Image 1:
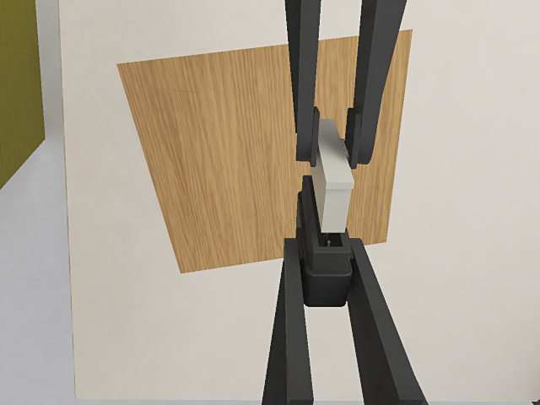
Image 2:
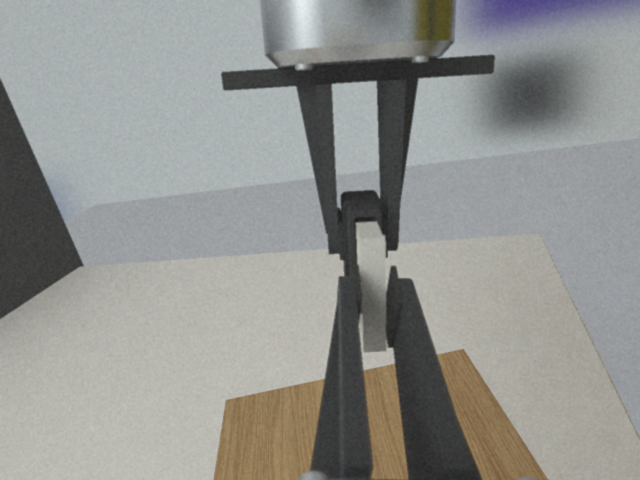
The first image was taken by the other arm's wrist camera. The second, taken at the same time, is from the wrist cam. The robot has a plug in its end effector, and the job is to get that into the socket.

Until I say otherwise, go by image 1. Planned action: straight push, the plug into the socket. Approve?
Yes. It's lined up and straight, so guide it straight in.

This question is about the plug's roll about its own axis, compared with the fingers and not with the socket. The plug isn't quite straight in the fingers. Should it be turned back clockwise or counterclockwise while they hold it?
It should be turned back clockwise, 5 degrees.

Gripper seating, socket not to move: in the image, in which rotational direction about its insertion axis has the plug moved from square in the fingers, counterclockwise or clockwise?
Counterclockwise
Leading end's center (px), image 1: (325, 195)
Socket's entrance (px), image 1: (323, 208)
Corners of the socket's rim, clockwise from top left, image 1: (308, 177), (327, 177), (343, 246), (318, 246)
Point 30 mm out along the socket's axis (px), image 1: (332, 125)
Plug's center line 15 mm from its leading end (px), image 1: (329, 155)
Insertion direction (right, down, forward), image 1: [0.00, 0.80, 0.61]
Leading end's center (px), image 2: (367, 273)
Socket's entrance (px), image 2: (366, 267)
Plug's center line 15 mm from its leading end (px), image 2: (372, 293)
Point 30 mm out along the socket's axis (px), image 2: (376, 308)
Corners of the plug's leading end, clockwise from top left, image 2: (356, 222), (376, 221), (378, 320), (359, 321)
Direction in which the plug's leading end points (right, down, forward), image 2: [0.00, -0.33, 0.94]
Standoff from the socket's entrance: 5.2 mm
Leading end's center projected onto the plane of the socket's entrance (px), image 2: (366, 267)
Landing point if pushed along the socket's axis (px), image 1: (323, 208)
